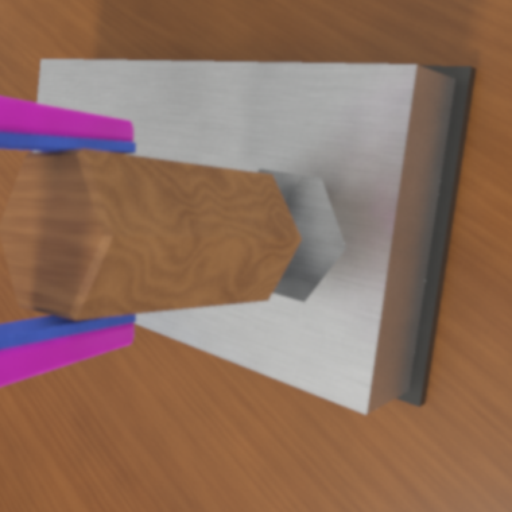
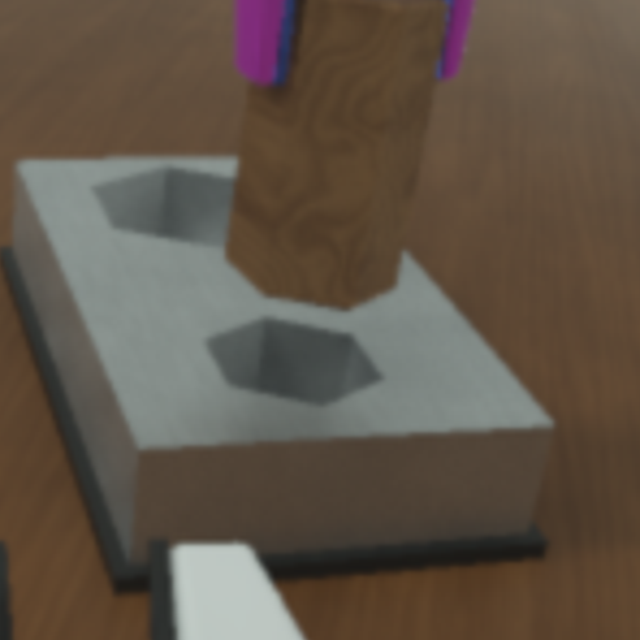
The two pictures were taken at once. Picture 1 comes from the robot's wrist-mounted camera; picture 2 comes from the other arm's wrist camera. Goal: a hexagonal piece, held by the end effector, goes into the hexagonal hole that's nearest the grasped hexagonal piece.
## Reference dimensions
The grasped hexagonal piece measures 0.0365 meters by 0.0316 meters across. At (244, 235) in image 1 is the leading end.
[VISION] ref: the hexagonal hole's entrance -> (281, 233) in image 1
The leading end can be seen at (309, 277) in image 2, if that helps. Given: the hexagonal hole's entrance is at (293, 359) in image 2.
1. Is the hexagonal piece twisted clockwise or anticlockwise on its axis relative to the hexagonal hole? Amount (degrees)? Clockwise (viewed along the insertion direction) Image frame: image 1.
Anticlockwise, 8°
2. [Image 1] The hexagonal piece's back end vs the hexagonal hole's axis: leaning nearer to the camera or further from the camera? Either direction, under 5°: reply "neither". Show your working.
If it were straight, the hexagonal piece would be seen about 35° from end-on
It's seen about 37° from end-on
Its back end leans 37 - 35 = 2° further from the camera, so its leading end points nearer to the camera
So: neither
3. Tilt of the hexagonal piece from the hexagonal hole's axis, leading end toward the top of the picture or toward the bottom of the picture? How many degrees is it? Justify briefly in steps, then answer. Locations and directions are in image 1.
Leading end at (244, 235)
50 mm back along its center line: (97, 232)
If it were straight, that would be at (101, 247)
The difference has a component of 15.3 px toward the top of the picture
At about 4.87 px/mm, that's 15.3 / 4.87 = 3.1 mm
Its back end leans asin(3.1 / 50) = 4° that way, so its leading end points toward the bottom of the picture
So: Down, 4°
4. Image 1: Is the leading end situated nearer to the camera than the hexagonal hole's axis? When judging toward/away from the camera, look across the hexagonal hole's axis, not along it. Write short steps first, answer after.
Image 1: leading end at (244, 235), hexagonal hole at (281, 233)
Image 2: leading end at (309, 277), hexagonal hole at (293, 359)
Let g be the gap along the axis, d the offset away from image 1's camera, and s the offset downward in image 1
s ≈ -0.3 mm
In image 1 it looks 9.6 mm out along the axis: 0.53 g + 0.85 d = 9.6
In image 2 it looks 17.3 mm out along the axis: 0.88 g + 0.37 d - 0.28 s = 17.3
Solving: g = 20.1 mm, d = -1.2 mm
So: Yes
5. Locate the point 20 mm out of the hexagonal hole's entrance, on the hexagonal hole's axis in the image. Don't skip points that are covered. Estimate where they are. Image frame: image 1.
(240, 237)
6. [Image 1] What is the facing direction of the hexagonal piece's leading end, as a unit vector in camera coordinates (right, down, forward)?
[0.70, 0.06, 0.72]
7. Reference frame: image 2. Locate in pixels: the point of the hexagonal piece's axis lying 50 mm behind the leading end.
(347, 45)
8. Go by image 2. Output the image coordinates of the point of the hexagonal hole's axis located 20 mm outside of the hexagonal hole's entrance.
(304, 275)
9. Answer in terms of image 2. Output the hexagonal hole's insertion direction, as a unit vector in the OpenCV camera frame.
[-0.04, 0.81, 0.58]
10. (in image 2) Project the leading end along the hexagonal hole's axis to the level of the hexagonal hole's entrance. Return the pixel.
(297, 361)
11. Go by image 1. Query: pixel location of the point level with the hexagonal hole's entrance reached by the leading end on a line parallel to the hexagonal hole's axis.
(285, 232)
